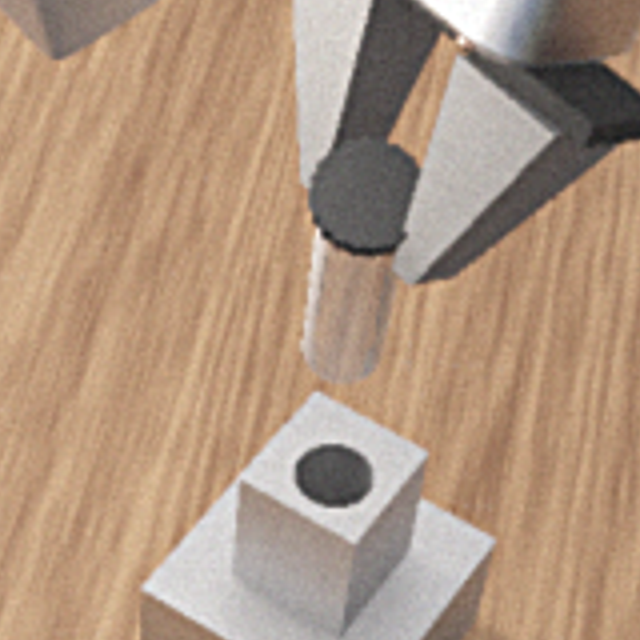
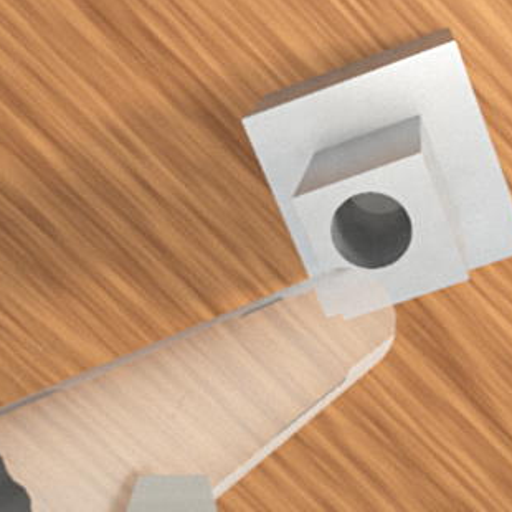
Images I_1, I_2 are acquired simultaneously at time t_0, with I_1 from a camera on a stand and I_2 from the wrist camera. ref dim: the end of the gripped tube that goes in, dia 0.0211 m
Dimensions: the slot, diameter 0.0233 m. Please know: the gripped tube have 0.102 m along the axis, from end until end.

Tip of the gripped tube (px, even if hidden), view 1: (342, 347)
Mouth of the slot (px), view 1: (334, 475)
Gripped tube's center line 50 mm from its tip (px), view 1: (354, 278)
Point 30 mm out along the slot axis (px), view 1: (343, 408)
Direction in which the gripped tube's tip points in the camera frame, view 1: [-0.01, 0.29, 0.96]
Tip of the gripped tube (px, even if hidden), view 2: (348, 318)
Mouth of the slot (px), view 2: (371, 230)
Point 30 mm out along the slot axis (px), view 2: (364, 276)
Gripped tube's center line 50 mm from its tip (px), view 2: (219, 396)
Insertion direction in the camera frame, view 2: [0.03, -0.22, 0.97]
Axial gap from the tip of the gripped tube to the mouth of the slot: 59 mm
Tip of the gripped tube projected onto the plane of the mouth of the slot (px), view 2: (367, 216)
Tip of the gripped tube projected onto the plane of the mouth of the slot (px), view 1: (324, 485)
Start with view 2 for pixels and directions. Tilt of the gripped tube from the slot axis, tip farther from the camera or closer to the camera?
Farther
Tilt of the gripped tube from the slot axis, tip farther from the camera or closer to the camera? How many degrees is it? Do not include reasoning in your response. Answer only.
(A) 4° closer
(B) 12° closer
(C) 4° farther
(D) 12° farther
D
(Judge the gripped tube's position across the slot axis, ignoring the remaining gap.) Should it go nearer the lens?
No
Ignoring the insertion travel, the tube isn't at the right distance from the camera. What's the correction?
Move it farther from the camera.
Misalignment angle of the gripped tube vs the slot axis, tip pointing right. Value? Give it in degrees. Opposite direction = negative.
19
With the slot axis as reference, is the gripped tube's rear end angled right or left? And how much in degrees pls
Left, 19°
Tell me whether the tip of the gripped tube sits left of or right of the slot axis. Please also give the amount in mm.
Left, 2 mm
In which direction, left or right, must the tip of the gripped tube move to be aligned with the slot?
Right
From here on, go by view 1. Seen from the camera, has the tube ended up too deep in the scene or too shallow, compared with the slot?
Too shallow
